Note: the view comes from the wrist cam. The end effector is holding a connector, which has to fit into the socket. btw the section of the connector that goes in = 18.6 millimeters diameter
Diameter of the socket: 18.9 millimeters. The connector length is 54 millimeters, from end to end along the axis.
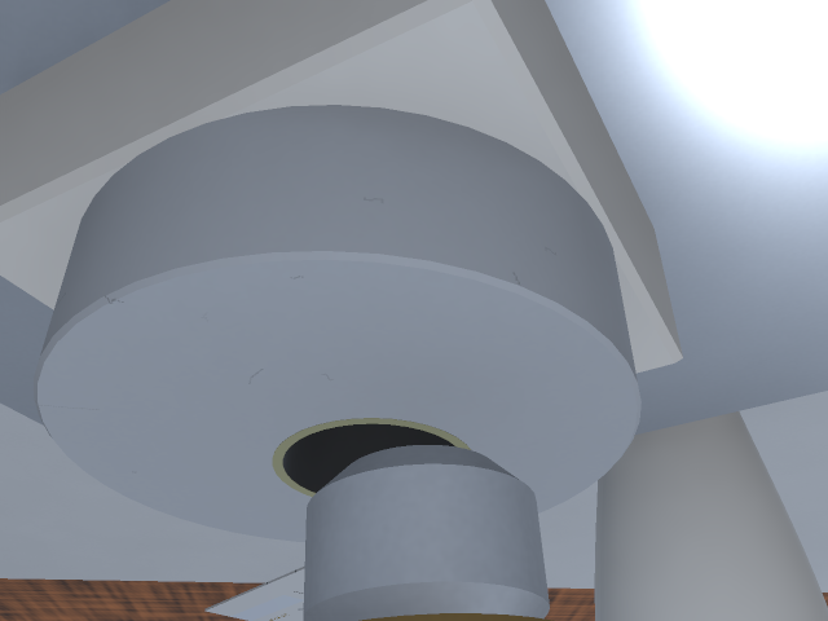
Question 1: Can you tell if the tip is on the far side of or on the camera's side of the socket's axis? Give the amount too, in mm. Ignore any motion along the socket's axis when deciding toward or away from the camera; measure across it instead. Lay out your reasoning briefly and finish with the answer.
Tip at (420, 477), socket at (374, 466)
Gap along the axis ≈ 8.2 mm
Pushed straight in, it lands at (419, 391)
Its miss has a component of 74.8 px towards the camera
Scale that way ≈ 4.85 px/mm
Offset = 74.8 / 4.85 = 15.4 mm
Answer: camera's side, 15.4 mm

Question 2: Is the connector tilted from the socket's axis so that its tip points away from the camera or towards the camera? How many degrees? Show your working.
If it were straight, the connector would be seen about 66° from end-on
It's seen about 68° from end-on
Its back end leans 68 - 66 = 2° away from the camera, so its tip points towards the camera
Answer: towards, 2°
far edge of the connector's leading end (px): (417, 506)
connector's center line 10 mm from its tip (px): (425, 600)
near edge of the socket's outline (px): (373, 423)
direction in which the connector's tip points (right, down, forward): [-0.04, -0.83, 0.55]
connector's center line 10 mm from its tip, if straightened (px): (421, 599)
